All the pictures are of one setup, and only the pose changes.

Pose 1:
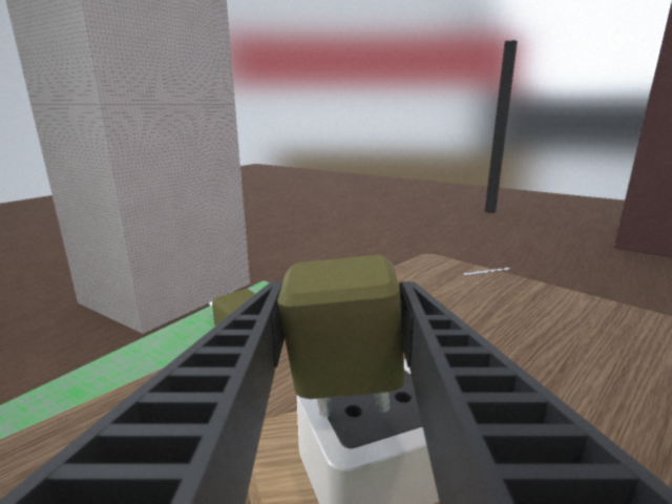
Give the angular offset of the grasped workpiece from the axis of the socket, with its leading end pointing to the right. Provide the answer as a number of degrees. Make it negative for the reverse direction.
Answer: 6
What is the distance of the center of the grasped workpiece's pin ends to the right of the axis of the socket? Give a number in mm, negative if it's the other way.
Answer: -8.2
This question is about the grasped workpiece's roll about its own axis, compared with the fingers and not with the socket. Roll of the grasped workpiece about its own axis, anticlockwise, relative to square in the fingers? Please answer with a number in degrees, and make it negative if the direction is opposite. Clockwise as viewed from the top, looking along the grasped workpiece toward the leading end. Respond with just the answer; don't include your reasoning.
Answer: 0
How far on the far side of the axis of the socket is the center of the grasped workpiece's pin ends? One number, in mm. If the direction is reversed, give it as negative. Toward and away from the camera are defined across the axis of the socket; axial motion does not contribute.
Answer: -7.2
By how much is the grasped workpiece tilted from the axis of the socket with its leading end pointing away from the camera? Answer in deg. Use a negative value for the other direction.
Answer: 3

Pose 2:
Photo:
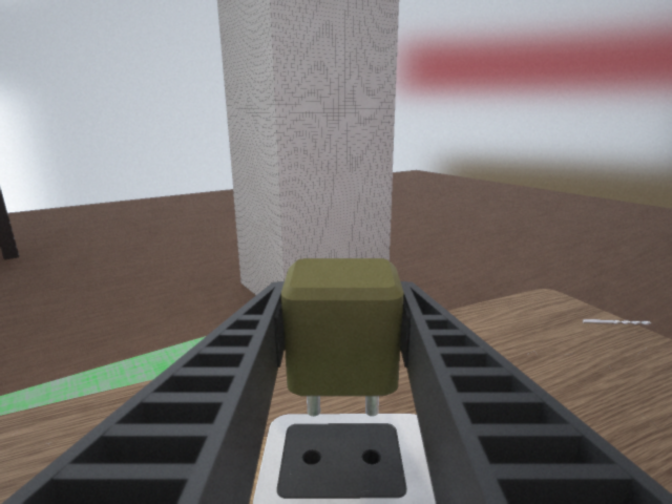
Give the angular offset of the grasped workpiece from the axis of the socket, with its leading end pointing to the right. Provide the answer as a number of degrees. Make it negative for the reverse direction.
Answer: 0
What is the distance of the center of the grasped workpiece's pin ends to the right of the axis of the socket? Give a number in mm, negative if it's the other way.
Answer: 0.4
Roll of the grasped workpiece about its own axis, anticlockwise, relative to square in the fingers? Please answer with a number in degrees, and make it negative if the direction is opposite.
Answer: 0
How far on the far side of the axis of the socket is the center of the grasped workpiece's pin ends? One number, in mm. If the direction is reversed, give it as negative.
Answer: 8.1
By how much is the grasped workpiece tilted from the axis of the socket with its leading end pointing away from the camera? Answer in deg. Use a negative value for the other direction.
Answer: 2

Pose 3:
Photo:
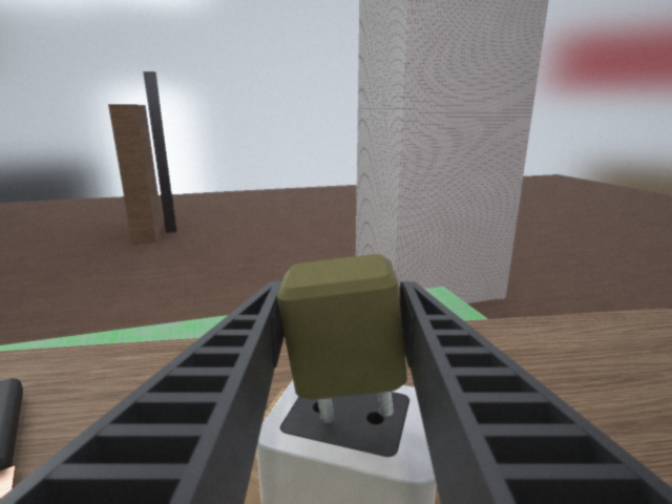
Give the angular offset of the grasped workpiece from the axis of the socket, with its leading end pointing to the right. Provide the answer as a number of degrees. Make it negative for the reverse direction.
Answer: 8
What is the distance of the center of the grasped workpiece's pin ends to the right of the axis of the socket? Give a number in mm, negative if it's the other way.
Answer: 3.1
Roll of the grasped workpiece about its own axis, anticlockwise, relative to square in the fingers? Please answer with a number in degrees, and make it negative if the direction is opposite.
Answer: 0
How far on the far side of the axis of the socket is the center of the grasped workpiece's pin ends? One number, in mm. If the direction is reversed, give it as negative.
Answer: -5.1
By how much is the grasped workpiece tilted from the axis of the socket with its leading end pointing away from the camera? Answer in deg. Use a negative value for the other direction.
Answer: -2

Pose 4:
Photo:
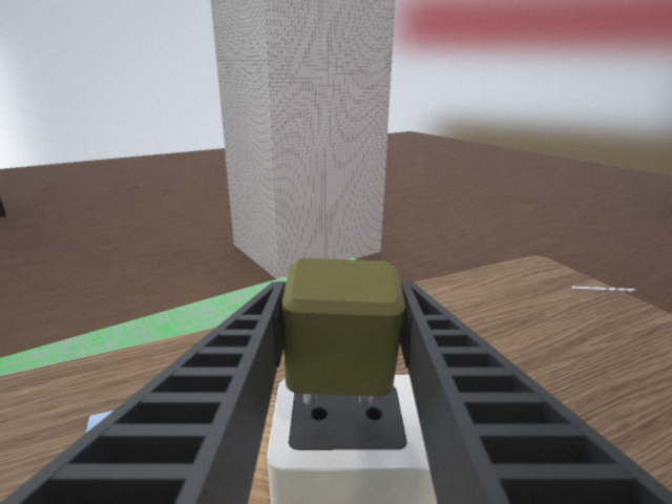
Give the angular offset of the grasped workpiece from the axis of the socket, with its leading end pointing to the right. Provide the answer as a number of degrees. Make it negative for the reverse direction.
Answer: -2
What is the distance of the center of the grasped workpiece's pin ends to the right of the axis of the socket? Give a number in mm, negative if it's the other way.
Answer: -3.3
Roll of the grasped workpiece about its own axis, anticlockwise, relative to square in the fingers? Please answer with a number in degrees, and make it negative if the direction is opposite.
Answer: 0
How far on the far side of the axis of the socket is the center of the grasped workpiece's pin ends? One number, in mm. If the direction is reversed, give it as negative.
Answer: 0.4
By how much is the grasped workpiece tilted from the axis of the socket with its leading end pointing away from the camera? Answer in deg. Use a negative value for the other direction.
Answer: 6

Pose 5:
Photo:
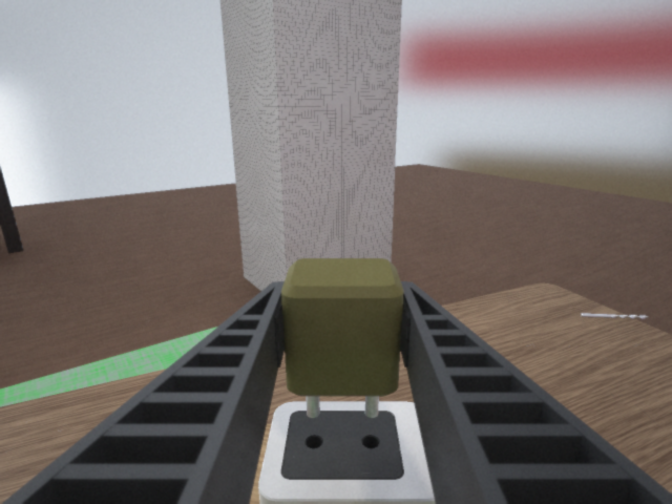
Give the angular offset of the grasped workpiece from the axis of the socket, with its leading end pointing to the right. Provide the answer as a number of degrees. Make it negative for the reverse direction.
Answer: 0
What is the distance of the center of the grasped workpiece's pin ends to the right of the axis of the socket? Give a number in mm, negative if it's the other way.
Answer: 0.0
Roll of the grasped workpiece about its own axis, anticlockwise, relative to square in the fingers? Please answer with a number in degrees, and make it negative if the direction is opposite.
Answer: 0
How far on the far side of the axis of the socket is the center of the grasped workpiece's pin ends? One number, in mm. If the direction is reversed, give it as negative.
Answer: 0.0
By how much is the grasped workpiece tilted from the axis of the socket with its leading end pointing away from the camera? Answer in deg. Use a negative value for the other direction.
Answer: 0

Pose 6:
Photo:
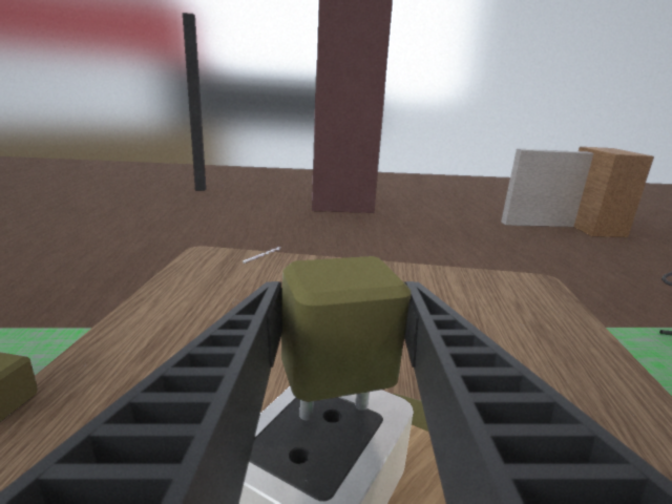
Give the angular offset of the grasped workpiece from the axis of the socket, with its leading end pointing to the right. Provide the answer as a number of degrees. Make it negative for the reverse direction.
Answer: -1
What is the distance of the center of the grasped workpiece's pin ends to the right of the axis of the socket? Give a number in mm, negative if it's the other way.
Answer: 5.3
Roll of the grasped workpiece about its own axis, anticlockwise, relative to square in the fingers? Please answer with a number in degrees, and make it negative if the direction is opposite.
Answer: 18
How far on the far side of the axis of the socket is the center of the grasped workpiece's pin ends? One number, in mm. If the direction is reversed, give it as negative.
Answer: 9.0
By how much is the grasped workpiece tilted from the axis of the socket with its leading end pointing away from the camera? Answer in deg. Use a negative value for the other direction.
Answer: 0

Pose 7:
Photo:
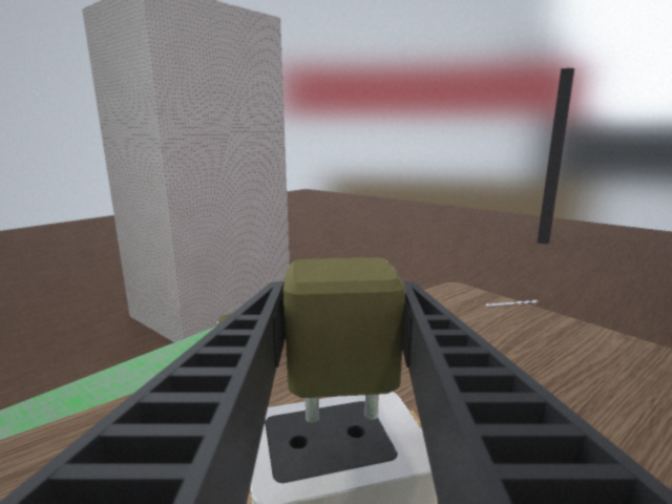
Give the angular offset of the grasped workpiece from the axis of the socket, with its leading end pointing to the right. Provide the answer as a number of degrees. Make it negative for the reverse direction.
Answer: 0
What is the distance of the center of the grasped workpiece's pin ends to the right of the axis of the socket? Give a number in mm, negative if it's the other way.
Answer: 4.6
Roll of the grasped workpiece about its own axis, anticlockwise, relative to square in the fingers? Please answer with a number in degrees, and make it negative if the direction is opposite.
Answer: 5
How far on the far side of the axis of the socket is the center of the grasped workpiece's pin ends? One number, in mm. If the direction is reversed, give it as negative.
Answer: 0.9
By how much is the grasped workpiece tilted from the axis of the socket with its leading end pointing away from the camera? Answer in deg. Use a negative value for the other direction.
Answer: 0

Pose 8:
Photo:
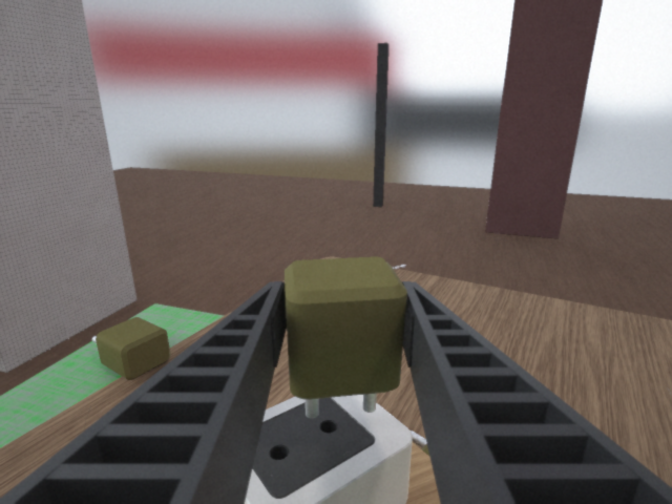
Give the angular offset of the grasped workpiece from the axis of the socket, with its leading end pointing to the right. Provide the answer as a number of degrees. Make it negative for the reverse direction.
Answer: 0
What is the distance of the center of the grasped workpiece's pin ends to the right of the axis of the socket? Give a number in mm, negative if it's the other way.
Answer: 12.0
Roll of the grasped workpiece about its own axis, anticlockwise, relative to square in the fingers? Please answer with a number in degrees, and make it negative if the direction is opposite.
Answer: 9
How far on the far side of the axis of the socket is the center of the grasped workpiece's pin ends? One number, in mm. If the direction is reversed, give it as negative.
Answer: 3.1
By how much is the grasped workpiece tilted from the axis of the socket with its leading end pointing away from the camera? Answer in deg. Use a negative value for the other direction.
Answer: 2
